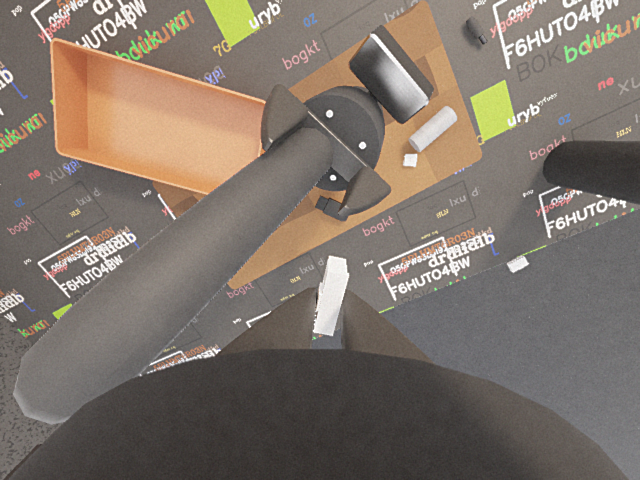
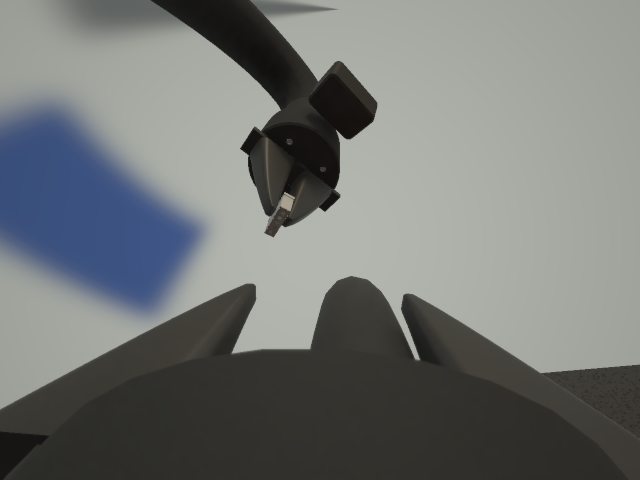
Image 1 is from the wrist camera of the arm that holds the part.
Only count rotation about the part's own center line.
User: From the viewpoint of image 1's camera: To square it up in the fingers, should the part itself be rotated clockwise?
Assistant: No

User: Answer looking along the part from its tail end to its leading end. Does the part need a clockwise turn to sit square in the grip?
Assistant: No

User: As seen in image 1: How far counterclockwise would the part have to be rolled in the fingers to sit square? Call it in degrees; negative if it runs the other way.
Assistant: 9
